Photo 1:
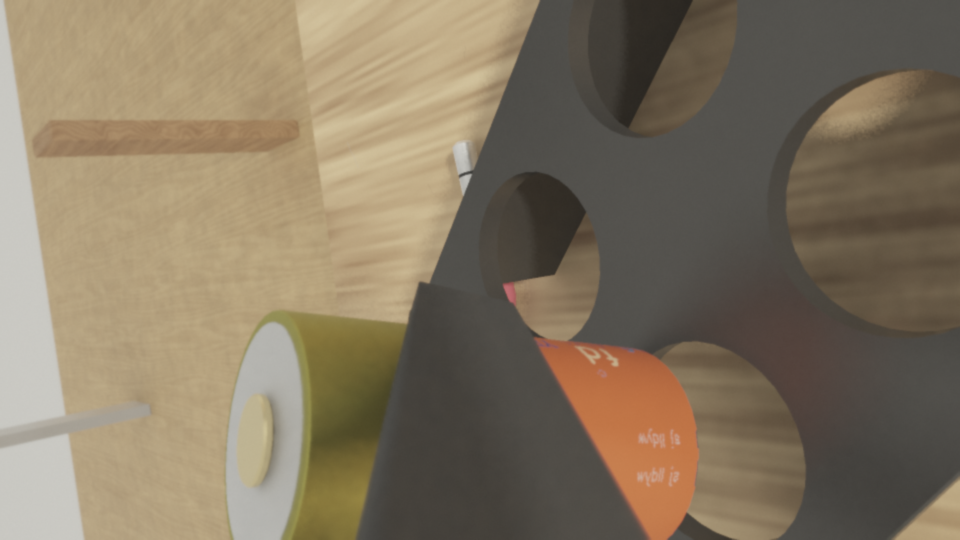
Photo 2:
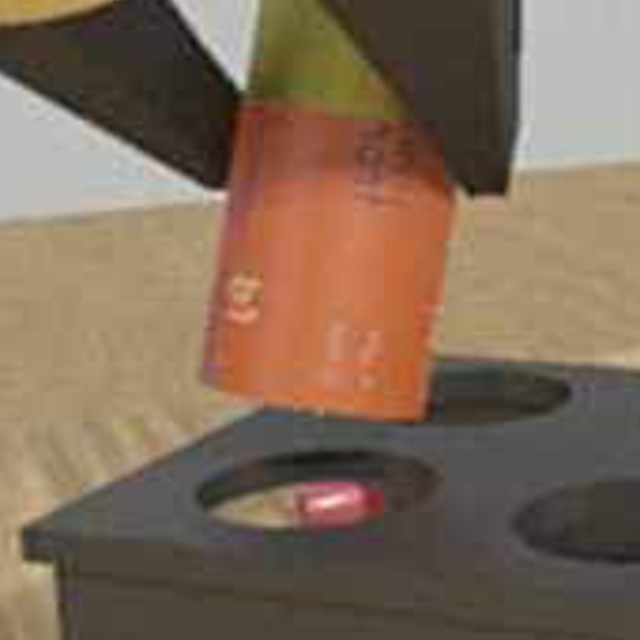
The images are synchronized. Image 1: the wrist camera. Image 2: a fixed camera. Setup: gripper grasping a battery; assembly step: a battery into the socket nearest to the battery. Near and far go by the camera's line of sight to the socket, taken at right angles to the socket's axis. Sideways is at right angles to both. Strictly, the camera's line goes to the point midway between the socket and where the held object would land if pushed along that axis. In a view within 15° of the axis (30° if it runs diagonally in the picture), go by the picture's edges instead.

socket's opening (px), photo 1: (705, 446)
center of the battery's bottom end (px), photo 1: (624, 447)
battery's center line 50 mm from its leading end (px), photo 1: (341, 441)
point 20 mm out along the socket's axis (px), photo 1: (625, 479)
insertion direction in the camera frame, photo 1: [0.77, -0.12, 0.62]
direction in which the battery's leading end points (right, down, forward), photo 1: [0.84, 0.13, 0.52]
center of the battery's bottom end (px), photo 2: (309, 399)
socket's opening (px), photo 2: (318, 485)
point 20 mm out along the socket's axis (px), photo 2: (309, 348)
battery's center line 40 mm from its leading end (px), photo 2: (355, 126)
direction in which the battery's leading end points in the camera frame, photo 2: [-0.17, 0.99, 0.03]
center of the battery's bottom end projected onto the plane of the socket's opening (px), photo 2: (314, 468)
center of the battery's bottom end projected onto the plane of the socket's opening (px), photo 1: (663, 432)
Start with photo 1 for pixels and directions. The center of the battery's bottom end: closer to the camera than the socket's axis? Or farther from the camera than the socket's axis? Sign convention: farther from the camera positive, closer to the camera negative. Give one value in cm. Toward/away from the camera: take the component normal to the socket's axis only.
0.72
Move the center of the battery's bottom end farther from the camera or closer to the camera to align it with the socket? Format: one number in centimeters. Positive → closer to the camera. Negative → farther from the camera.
0.72
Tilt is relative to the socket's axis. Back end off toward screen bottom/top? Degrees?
Toward screen top, 16.0°
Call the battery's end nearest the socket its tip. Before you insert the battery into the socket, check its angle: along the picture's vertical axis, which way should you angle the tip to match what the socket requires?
Up
